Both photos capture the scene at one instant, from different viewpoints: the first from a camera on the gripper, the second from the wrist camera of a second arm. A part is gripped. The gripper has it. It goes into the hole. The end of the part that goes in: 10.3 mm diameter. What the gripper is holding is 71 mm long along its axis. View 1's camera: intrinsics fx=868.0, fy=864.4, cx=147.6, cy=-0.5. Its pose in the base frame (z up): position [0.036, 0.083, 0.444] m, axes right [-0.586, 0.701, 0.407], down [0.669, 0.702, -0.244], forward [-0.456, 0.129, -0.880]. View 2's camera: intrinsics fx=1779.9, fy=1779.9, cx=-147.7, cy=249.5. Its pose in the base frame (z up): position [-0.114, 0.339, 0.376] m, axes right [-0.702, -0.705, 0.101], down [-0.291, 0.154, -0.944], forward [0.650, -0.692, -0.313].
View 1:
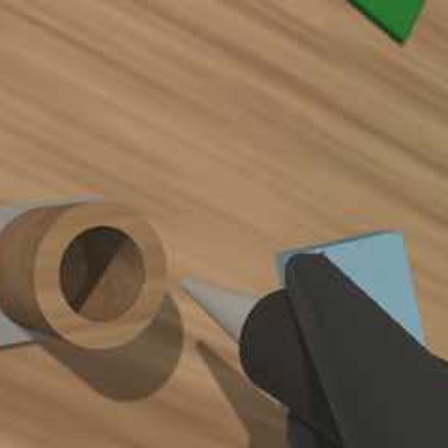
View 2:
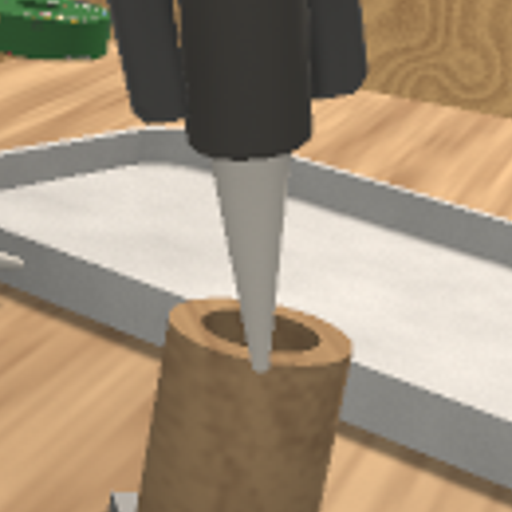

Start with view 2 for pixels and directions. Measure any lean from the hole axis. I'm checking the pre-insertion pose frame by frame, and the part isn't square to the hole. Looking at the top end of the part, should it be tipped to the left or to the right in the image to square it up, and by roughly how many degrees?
To the right, about 12°
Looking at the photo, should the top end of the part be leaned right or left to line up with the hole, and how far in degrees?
Right, 12°
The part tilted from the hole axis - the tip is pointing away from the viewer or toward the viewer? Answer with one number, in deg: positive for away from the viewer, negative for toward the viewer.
4
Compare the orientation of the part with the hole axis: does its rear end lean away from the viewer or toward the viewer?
toward
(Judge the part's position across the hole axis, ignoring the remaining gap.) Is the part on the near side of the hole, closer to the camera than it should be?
Yes
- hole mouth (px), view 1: [102, 273]
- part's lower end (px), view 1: [185, 283]
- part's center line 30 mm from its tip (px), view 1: [277, 337]
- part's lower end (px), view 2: [260, 368]
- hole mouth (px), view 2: [260, 330]
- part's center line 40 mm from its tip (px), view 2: [245, 68]
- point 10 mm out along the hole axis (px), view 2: [272, 261]
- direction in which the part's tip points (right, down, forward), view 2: [0.12, 0.94, 0.32]
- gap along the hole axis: 0 mm
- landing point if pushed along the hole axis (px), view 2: [260, 371]
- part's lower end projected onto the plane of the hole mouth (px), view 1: [184, 283]
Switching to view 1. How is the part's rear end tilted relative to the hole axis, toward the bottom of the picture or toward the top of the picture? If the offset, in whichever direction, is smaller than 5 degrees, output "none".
down
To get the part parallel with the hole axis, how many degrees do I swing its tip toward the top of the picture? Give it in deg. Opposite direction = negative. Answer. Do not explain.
-12
